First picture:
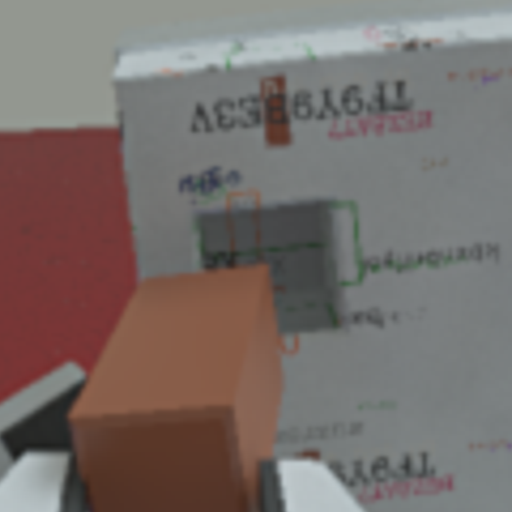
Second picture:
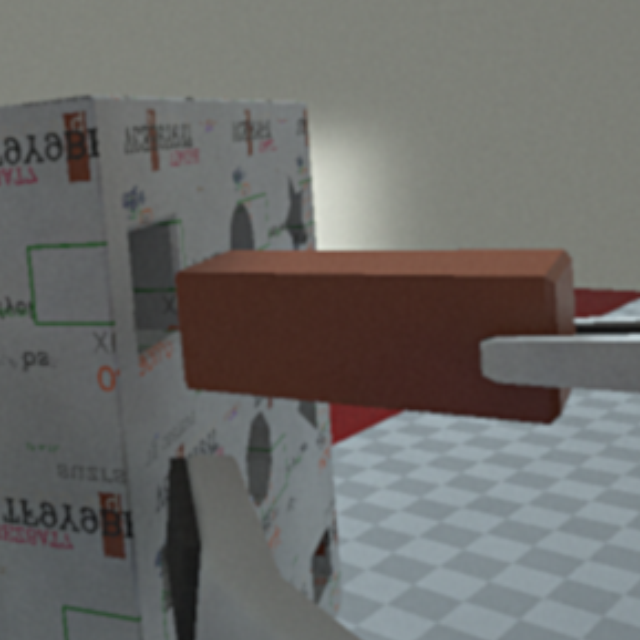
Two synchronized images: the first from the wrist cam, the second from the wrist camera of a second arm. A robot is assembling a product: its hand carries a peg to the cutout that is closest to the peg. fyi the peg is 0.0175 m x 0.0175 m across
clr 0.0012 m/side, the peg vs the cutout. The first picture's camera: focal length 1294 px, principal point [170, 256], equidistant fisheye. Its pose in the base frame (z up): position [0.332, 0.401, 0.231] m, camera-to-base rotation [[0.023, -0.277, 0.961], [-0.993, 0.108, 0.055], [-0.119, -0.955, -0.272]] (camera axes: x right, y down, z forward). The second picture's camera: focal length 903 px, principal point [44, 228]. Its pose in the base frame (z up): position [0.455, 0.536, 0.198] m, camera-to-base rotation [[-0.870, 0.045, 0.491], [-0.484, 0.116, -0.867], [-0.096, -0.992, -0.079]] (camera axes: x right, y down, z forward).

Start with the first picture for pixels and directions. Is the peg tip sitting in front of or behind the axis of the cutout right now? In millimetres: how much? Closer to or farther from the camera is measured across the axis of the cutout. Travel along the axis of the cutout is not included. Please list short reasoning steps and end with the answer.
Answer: The first picture: tip at [215, 328], cutout at [269, 274]
The second picture: tip at [203, 316], cutout at [158, 284]
Let g be the gap along the axis, d the offset away from the first picture's camera, and s the offset to the right in the first picture
s ≈ -8.7 mm
In the first picture it looks 5.7 mm out along the axis: 0.3 g + 0.95 d + 0.07 s = 5.7
In the second picture it looks 6.7 mm out along the axis: 0.93 g + 0.07 d + 0.36 s = 6.7
Solving: g = 10.3 mm, d = 3.4 mm
Final answer: 3.4 mm behind

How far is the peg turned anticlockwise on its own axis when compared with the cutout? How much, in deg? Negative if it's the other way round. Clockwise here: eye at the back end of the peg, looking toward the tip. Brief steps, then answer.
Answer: Across its tip, its midline runs from [160, 333] to [269, 322]
Matched to the cutout, that would run from [160, 331] to [270, 324]
So it's rolled about 2° anticlockwise
Final answer: 2

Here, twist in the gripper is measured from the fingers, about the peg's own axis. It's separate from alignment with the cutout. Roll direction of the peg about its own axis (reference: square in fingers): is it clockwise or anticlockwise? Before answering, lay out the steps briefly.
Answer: Across its tip, its midline runs from [160, 333] to [269, 322]
Square in the fingers, that would run from [160, 324] to [270, 332]
So it's rolled about 10° anticlockwise
Final answer: Anticlockwise

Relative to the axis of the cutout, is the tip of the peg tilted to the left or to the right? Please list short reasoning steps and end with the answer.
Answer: Tip at [215, 328]
30 mm back along its center line: [185, 417]
If it were straight, that would be at [220, 411]
The difference has a component of 35.0 px to the left
At about 8.47 px/mm, that's 35.0 / 8.47 = 4.1 mm
Its back end leans asin(4.1 / 30) = 8° that way, so its tip points to the right
Final answer: Right

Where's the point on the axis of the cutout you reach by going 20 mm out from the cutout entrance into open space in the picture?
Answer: [278, 319]

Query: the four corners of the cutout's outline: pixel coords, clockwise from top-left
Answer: [194, 216], [331, 201], [342, 331], [209, 346]

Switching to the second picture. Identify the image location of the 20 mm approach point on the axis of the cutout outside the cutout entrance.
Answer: [278, 282]

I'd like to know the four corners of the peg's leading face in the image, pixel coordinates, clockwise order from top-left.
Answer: [174, 277], [220, 257], [228, 352], [184, 380]

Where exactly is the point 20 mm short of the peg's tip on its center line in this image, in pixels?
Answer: [333, 322]

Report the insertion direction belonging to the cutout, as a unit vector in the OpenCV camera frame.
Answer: [-0.87, 0.05, 0.48]

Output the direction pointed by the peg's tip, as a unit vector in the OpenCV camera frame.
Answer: [-0.80, 0.02, 0.60]

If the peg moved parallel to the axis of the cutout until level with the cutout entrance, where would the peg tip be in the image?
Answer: [140, 316]

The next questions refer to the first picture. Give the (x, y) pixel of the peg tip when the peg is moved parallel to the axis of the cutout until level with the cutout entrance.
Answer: [213, 304]
